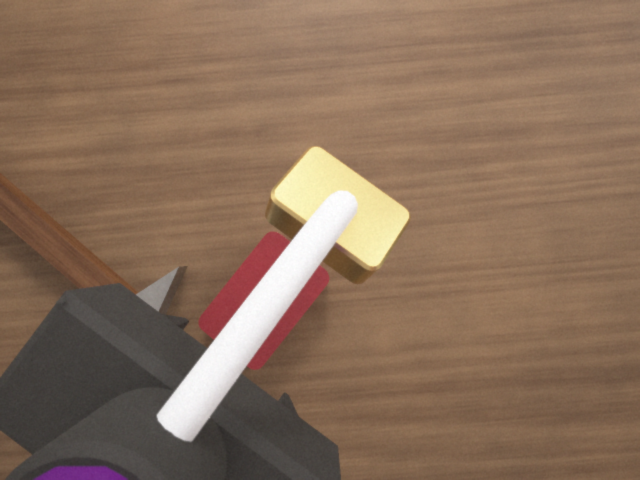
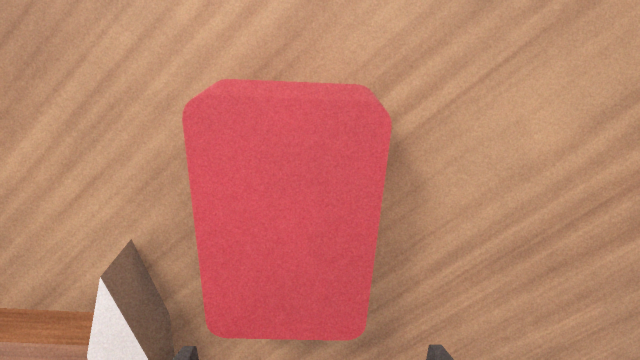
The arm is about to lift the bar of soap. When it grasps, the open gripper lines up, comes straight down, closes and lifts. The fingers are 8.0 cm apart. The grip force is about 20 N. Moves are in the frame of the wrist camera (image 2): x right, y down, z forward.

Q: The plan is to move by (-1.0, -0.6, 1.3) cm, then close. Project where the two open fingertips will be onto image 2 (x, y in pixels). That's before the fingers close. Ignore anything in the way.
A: (183, 327) and (390, 326)

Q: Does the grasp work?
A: No.

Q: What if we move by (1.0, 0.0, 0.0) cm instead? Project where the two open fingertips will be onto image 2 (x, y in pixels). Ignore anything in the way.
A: (226, 358) and (454, 356)

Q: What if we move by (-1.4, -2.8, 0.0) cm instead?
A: (157, 277) and (385, 277)
